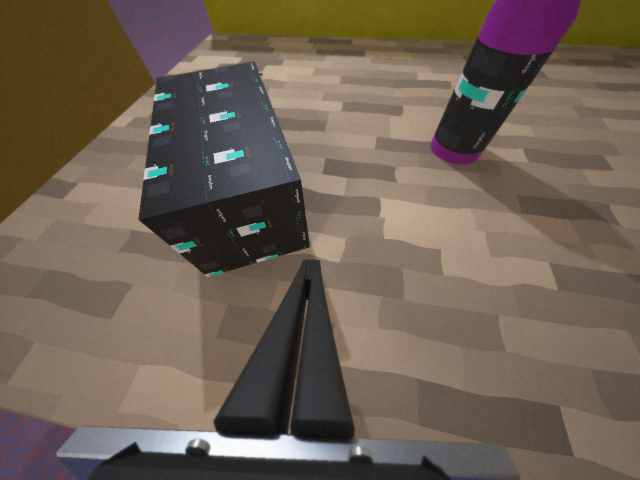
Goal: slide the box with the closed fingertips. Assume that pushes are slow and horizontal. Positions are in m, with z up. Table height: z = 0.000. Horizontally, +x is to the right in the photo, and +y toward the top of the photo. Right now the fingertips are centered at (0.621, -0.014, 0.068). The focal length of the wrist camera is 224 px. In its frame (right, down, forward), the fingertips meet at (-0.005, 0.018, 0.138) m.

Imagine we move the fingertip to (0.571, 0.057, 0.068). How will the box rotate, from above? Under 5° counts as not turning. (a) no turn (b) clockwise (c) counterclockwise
a

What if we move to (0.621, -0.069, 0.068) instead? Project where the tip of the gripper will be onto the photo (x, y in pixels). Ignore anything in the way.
(309, 372)

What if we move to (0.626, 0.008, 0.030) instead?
(321, 263)

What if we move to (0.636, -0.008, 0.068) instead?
(335, 259)

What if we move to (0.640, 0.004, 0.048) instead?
(339, 257)
